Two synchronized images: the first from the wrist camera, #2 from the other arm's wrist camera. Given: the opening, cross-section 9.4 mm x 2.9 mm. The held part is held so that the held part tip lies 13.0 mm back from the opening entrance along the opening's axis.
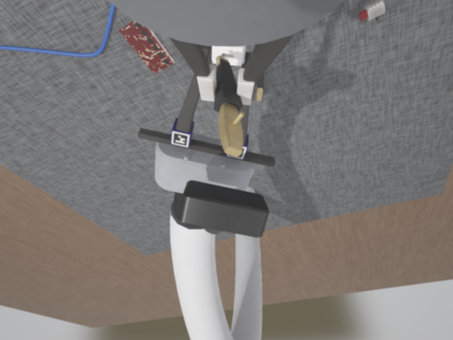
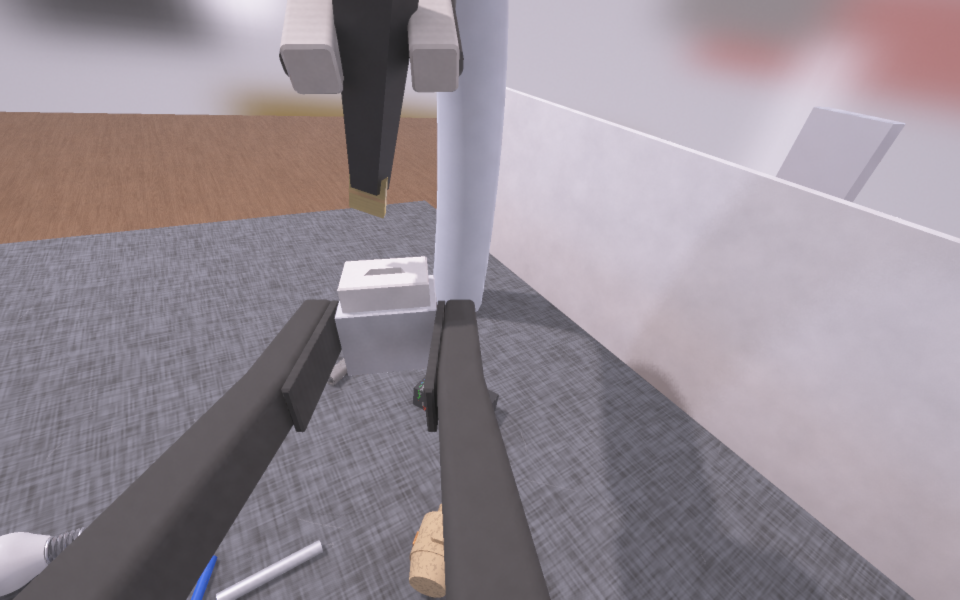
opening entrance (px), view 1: [227, 55]
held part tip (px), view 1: [222, 58]
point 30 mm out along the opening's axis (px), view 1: [222, 79]
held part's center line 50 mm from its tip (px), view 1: [229, 113]
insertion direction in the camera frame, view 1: [0.10, -0.74, 0.66]
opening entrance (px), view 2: [384, 271]
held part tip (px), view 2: [369, 211]
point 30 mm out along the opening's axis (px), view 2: [365, 133]
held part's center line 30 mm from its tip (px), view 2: [374, 56]
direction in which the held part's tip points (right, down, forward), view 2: [-0.18, 0.80, 0.58]
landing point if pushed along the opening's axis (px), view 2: [377, 263]
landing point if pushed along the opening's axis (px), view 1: [224, 49]

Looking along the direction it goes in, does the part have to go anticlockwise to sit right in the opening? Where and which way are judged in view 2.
Yes

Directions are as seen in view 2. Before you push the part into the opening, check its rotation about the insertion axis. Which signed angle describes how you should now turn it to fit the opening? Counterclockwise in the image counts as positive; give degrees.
+28°

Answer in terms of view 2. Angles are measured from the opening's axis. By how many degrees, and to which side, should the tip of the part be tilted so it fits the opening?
9° to the right

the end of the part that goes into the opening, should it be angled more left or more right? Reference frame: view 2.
right

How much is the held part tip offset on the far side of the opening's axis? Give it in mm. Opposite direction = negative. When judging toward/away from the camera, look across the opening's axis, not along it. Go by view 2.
4.5

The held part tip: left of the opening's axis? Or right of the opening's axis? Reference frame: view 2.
left

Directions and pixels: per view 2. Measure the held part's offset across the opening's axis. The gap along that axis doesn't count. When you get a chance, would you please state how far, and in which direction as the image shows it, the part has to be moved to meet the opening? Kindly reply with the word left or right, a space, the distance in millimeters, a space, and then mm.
right 1.4 mm

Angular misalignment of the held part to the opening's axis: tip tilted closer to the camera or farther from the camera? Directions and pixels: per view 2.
farther

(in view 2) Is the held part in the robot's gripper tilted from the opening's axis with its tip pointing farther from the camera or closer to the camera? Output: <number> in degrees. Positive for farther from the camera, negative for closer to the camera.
5

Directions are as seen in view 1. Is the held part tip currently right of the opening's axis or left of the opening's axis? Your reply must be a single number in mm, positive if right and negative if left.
-2.6

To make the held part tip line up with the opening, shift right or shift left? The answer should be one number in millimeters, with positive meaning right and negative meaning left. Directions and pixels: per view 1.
2.6
